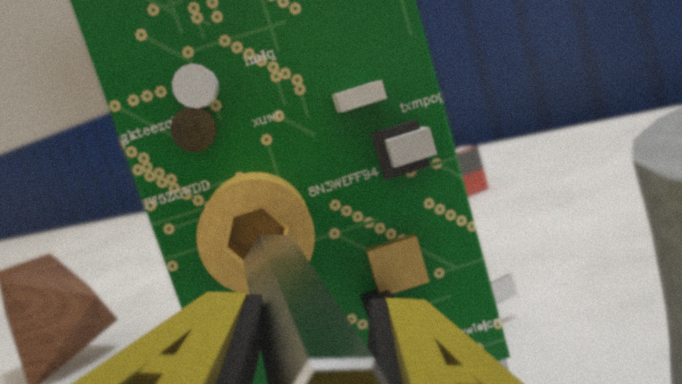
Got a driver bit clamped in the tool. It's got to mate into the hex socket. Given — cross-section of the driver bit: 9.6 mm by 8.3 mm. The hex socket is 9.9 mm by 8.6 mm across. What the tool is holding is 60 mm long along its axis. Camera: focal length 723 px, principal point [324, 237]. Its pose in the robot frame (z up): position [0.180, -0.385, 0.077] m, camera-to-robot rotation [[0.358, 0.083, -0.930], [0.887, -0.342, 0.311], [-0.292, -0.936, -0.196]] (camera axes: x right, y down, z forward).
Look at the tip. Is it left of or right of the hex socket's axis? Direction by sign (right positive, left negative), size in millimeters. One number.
2.8
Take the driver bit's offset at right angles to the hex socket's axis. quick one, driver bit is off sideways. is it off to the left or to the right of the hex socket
to the right
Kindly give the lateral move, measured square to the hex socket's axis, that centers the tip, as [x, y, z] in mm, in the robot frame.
[-0.6, -2.0, 2.9]
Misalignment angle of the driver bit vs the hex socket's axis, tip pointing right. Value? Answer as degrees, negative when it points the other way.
-3.8
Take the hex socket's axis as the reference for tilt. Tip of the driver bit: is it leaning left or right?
Left.
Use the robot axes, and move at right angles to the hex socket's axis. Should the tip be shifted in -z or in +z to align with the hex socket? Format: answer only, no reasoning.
+z
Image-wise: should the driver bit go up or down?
Up
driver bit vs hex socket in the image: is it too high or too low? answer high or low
low
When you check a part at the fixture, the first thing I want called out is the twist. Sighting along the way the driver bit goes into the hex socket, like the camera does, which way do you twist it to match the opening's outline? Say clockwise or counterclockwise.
counterclockwise
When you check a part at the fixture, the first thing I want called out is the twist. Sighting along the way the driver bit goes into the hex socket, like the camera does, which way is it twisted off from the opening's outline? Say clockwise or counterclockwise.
clockwise
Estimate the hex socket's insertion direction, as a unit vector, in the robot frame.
[-0.96, 0.29, 0.00]
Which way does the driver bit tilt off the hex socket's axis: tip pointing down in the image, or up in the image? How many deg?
1.3 degrees down
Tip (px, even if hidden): [274, 261]
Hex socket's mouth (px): [256, 237]
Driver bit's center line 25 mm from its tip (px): [291, 300]
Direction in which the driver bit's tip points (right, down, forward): [-0.15, -0.16, 0.98]
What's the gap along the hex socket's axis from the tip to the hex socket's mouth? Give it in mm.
Unclear when looking along the axis: about 0 to 12 mm. A look from the side would settle it.
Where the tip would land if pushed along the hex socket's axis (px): [273, 250]
